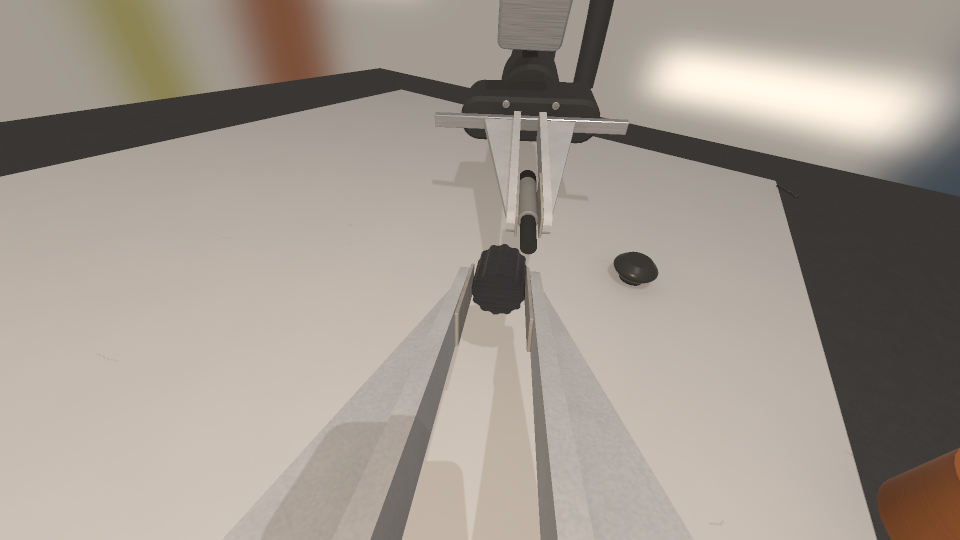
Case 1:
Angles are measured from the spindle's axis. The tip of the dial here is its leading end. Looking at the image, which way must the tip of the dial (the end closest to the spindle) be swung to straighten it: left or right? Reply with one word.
left

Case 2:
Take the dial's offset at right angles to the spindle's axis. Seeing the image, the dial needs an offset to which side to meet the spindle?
The right

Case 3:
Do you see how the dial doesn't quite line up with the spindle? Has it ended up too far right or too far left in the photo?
It's ended up too far left.

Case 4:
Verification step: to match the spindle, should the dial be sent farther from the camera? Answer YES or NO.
NO

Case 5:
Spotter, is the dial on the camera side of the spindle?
No

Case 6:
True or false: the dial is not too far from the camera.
False
